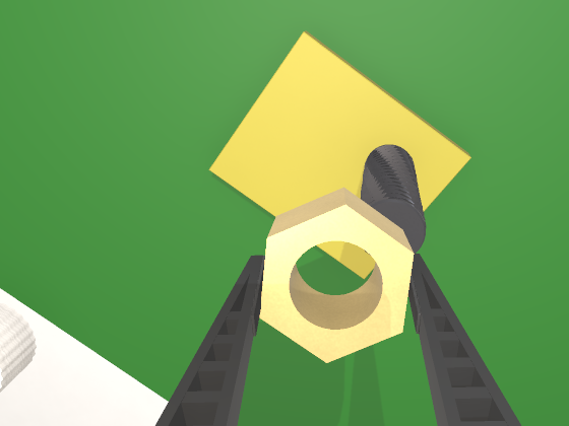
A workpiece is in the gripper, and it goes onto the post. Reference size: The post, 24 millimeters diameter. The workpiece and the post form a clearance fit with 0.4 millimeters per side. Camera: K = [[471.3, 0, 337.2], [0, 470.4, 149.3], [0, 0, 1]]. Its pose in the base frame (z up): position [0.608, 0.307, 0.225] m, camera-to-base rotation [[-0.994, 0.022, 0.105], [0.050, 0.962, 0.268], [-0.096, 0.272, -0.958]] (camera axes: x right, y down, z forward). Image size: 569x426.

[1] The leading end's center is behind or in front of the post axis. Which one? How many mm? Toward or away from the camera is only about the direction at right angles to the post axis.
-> 2.6 mm behind
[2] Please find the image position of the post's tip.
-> (391, 232)
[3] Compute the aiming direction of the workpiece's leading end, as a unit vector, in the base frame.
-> [0.11, 0.13, -0.99]
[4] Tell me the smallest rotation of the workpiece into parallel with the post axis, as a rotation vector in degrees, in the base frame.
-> [-7, 6, 0]
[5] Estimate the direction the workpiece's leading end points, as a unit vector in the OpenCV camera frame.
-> [-0.01, -0.14, 0.99]
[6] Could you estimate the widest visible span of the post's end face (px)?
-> 65
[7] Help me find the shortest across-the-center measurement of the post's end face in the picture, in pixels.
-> 59
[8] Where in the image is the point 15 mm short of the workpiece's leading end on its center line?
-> (335, 277)
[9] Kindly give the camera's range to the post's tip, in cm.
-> 16.1 cm
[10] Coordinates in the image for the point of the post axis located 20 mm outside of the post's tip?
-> (391, 262)
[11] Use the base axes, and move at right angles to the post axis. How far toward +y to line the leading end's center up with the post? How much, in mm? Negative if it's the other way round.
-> -0.7
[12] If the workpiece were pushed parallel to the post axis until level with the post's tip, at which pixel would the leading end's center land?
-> (340, 234)
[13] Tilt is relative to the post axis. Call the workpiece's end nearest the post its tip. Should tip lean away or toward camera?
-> toward
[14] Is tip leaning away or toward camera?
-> away
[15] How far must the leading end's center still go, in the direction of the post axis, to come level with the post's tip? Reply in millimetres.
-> 15.9 mm
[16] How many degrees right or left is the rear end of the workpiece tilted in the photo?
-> 5° right.
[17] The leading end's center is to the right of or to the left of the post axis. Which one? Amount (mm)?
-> 16.9 mm left
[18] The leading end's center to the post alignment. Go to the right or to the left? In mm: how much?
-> 16.9 mm right
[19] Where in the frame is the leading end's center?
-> (335, 257)
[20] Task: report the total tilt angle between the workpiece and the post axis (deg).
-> 10
